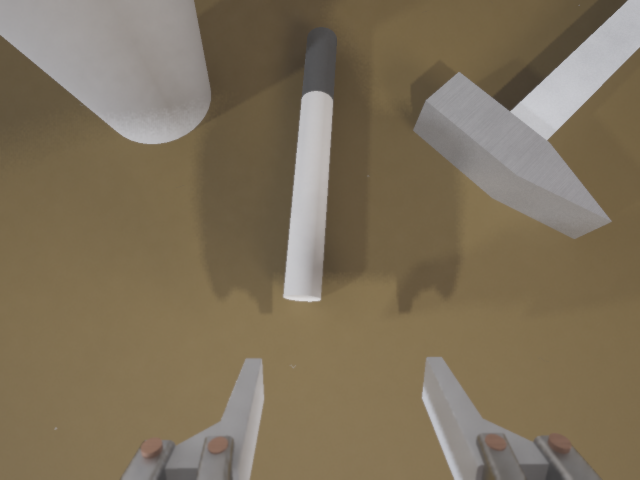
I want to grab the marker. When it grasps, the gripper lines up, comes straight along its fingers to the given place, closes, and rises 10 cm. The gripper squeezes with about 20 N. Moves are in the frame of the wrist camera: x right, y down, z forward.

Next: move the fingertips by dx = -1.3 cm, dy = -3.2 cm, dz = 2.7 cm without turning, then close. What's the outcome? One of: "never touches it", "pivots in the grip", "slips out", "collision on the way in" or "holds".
slips out

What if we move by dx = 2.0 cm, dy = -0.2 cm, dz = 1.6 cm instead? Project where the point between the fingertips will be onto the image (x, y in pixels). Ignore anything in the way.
[395, 356]

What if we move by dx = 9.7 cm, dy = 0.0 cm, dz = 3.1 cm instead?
[572, 351]

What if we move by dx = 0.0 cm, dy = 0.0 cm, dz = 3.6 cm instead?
[338, 348]

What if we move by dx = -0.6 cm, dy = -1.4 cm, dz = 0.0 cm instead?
[326, 338]
